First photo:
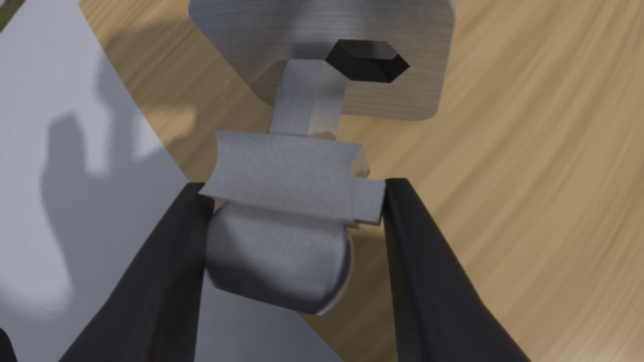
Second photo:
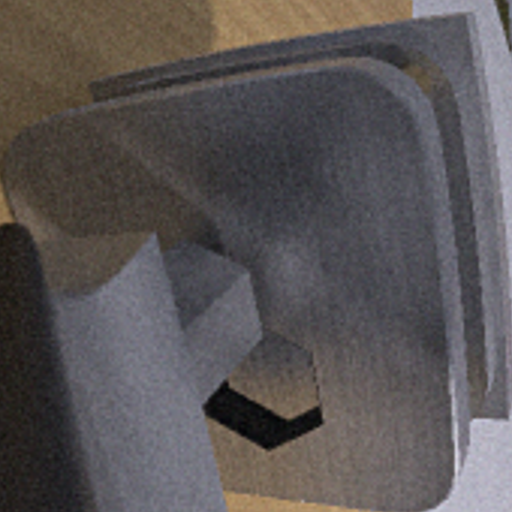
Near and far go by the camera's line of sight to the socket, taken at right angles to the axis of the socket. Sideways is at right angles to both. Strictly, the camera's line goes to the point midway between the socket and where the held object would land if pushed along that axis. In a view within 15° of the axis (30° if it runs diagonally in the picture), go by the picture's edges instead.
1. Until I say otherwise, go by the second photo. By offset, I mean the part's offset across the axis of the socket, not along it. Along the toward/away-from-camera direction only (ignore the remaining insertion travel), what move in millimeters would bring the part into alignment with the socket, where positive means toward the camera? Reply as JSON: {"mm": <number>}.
{"mm": -6}
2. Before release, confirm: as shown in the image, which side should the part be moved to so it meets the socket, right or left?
Right
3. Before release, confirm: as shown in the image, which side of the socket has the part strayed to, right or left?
Left
